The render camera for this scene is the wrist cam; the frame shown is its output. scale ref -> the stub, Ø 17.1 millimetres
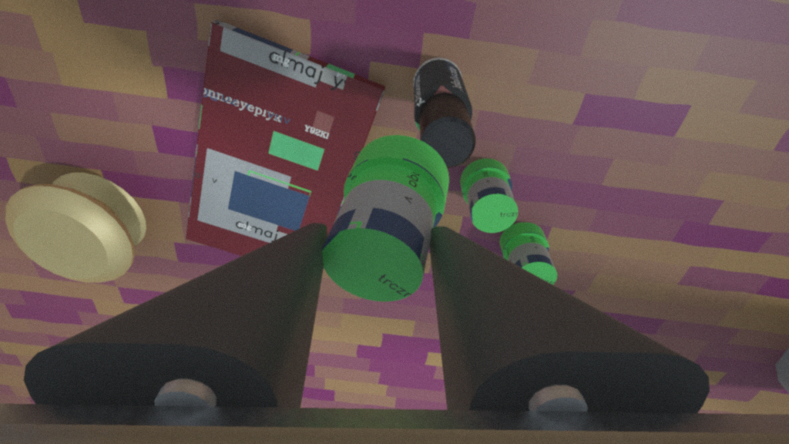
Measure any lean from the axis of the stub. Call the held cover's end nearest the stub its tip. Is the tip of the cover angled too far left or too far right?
Too far right
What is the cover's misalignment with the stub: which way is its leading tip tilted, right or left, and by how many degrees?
Right, 10 degrees
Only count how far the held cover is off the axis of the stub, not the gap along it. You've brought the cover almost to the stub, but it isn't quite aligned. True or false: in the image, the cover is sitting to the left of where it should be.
True
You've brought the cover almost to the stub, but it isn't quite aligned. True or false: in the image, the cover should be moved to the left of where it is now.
False
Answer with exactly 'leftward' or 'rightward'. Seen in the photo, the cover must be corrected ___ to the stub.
rightward
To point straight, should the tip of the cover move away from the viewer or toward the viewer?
away
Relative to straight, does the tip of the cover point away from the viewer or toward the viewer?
toward
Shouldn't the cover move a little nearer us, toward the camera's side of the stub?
No
